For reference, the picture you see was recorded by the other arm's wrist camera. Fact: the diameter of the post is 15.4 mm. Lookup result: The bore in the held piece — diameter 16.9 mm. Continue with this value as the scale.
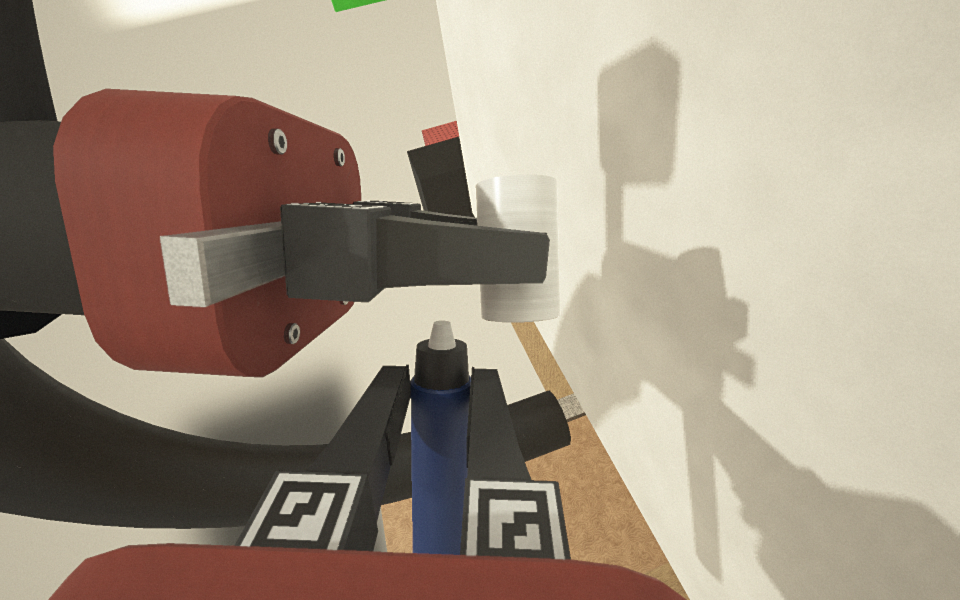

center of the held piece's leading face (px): (520, 316)
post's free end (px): (442, 322)
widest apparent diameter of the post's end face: 17 px
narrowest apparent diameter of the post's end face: 5 px
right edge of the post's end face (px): (450, 322)
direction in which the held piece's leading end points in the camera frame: [0.04, 0.99, 0.09]
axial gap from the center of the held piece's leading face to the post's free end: 2.7 mm
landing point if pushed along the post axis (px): (519, 326)
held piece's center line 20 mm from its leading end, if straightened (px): (524, 240)
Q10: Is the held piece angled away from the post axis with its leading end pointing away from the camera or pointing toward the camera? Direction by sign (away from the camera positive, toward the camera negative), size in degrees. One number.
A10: -6.9
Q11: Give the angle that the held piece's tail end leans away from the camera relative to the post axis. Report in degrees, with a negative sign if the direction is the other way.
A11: +6.9
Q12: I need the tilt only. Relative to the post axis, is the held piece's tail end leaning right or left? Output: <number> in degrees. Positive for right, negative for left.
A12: -4.0
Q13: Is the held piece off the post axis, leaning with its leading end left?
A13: no
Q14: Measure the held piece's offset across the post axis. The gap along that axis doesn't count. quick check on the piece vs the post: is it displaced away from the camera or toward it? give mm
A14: toward the camera, 1.6 mm
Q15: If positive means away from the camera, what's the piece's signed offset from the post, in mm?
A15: -1.6 mm
